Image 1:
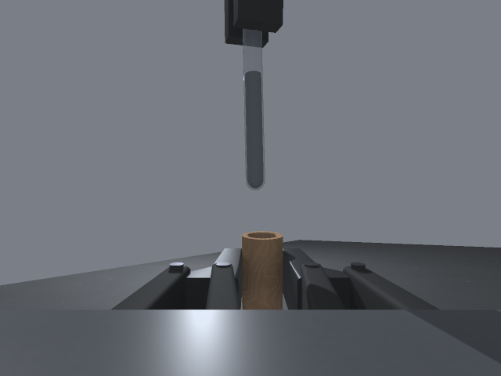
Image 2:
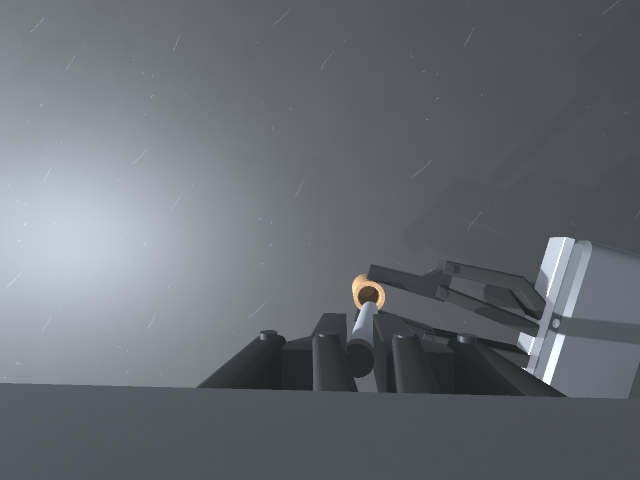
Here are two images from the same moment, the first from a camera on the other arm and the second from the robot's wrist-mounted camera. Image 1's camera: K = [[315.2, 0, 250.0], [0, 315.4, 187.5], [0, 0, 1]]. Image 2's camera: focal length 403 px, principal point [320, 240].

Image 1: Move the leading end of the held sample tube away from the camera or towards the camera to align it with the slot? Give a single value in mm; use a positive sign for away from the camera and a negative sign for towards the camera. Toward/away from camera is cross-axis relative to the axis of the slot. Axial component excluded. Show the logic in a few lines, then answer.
Tip at [255, 190], slot at [262, 235]
Gap along the axis ≈ 20.3 mm
Pushed straight in, it lands at [255, 235]
Its miss has a component of 0.1 px towards the camera
Scale that way ≈ 0.46 px/mm
Offset = 0.1 / 0.46 = 0.2 mm
Answer: 0.2
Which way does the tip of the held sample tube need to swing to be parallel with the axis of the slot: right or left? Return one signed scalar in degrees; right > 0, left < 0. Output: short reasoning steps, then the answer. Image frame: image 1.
Tip at [255, 190]
50 mm back along its center line: [253, 79]
If it were straight, that would be at [255, 75]
The difference has a component of 2.7 px left
At about 2.25 px/mm, that's 2.7 / 2.25 = 1.2 mm
Its back end leans asin(1.2 / 50) = 1° that way, so its tip points right
Answer: -1
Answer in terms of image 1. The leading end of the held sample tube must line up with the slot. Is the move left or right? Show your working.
Tip at [255, 190], slot at [262, 235]
Gap along the axis ≈ 20.3 mm
Pushed straight in, it lands at [255, 235]
Its miss has a component of 7.0 px left
Scale that way ≈ 2.23 px/mm
Offset = 7.0 / 2.23 = 3.1 mm
Answer: right
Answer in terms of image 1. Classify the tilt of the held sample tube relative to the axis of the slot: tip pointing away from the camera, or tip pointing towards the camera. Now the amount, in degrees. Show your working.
If it were straight, the held sample tube would be seen about 86° from end-on
It's seen about 92° from end-on
Its back end leans 92 - 86 = 6° away from the camera, so its tip points towards the camera
Answer: 6° towards
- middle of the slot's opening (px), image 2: [369, 296]
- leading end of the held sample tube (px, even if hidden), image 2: [370, 308]
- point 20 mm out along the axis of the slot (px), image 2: [371, 302]
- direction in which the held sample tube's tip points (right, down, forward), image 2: [0.17, 0.00, 0.99]
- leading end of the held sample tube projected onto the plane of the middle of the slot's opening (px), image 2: [368, 302]
